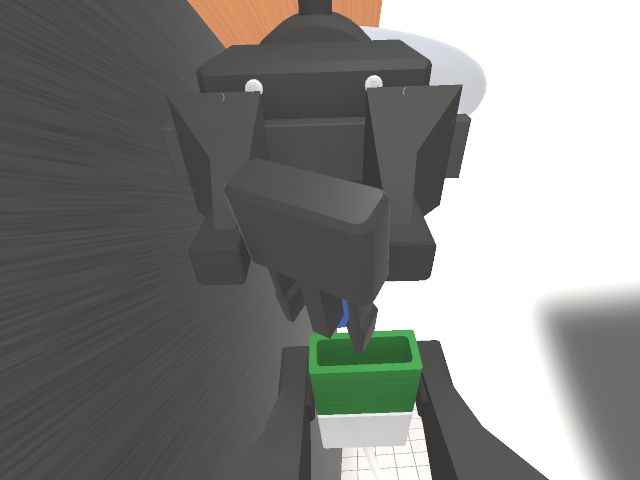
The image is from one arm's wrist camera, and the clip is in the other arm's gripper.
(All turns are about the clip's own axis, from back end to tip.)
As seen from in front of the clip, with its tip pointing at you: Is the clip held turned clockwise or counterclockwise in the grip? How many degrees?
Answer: counterclockwise, 30.5°
